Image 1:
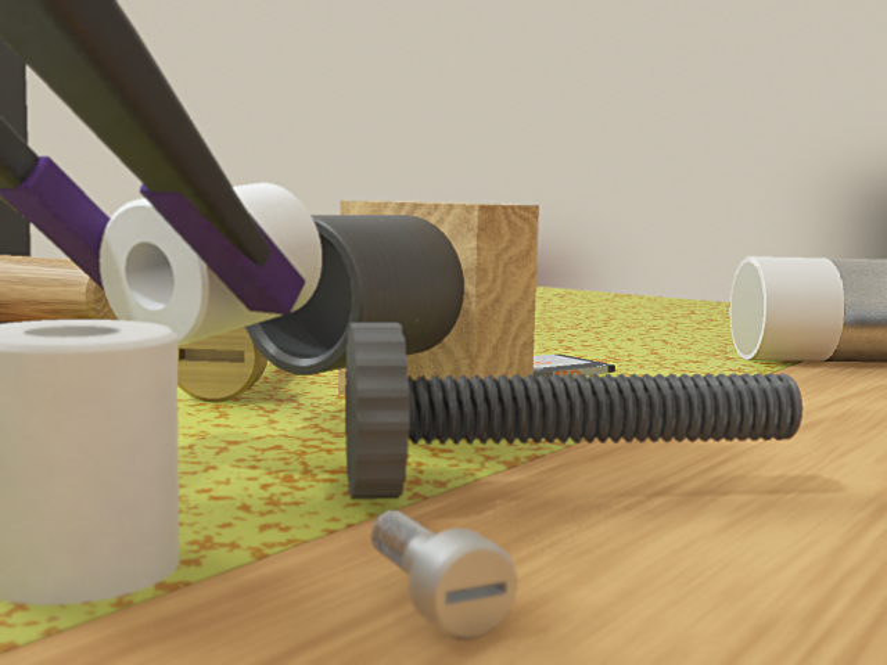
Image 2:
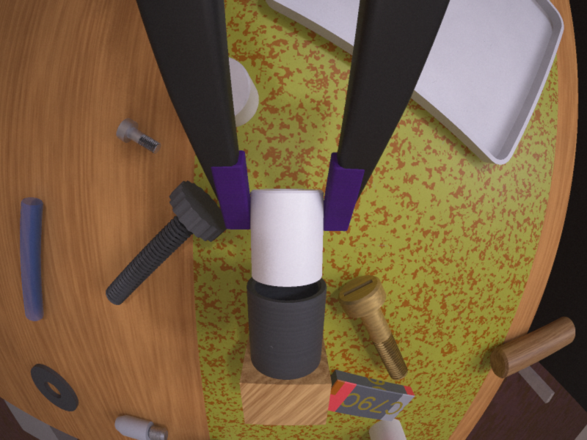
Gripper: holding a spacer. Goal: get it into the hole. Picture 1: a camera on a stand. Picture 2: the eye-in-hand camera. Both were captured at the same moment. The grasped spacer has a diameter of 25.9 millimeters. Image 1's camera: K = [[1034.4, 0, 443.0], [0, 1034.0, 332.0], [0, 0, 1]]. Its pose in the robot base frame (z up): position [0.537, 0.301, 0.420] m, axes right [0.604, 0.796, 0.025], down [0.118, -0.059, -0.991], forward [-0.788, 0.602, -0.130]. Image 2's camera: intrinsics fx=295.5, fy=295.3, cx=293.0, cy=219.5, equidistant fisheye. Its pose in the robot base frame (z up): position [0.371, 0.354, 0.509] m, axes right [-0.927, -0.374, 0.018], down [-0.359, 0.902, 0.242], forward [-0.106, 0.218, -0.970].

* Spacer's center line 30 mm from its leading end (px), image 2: (287, 193)
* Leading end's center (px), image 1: (269, 249)
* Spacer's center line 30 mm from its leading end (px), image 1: (154, 274)
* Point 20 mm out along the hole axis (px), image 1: (227, 303)
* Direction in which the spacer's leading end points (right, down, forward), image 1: [0.52, -0.21, 0.83]
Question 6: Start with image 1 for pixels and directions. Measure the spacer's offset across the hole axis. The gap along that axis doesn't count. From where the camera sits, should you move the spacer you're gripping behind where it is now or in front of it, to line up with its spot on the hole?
Behind
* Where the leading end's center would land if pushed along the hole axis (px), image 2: (286, 294)
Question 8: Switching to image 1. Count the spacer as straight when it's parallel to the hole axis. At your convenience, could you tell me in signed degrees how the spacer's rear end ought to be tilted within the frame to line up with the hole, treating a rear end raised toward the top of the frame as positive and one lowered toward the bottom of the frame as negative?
+7°
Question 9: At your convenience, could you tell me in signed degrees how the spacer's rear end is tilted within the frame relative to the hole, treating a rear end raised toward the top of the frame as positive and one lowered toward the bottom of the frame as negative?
-7°
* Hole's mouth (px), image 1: (297, 296)
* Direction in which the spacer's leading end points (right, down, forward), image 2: [-0.01, 0.99, 0.13]
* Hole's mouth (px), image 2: (286, 283)
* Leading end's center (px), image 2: (286, 274)
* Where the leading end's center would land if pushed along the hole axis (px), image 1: (297, 248)
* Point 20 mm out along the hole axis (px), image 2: (287, 237)
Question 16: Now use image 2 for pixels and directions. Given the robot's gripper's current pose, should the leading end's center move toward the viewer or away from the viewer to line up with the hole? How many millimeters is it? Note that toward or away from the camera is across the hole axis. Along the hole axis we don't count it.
Away, 10 mm
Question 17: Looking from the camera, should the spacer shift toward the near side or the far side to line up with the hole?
Far side
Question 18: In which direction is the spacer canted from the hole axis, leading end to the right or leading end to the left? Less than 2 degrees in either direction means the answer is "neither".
neither
